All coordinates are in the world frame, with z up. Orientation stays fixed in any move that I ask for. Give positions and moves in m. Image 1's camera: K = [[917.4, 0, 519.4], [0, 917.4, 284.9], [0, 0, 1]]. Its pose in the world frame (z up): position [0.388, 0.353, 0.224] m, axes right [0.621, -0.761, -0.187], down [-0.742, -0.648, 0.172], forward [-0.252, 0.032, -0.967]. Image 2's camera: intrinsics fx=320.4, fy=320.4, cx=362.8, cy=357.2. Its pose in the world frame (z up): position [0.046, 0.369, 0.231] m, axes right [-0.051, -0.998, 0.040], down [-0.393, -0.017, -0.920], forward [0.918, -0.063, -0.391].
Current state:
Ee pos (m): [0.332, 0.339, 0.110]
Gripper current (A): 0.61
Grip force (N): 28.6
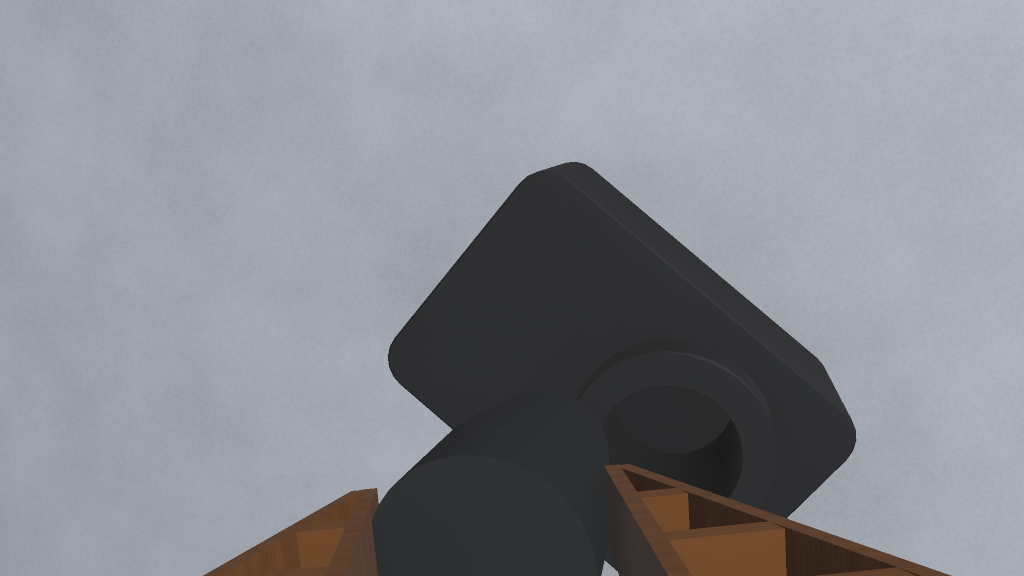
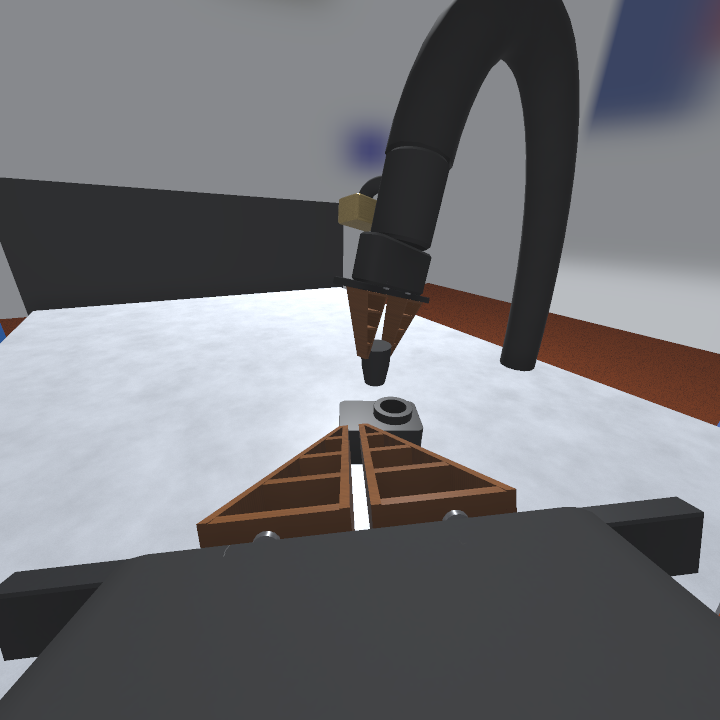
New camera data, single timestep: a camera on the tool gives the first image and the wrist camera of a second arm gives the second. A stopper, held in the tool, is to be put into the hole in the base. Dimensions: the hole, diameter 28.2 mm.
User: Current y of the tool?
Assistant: 0.339
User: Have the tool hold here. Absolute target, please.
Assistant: [0.332, 0.339, 0.110]
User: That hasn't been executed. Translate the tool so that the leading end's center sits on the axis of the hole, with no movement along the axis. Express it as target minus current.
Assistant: [0.004, -0.022, 0.000]
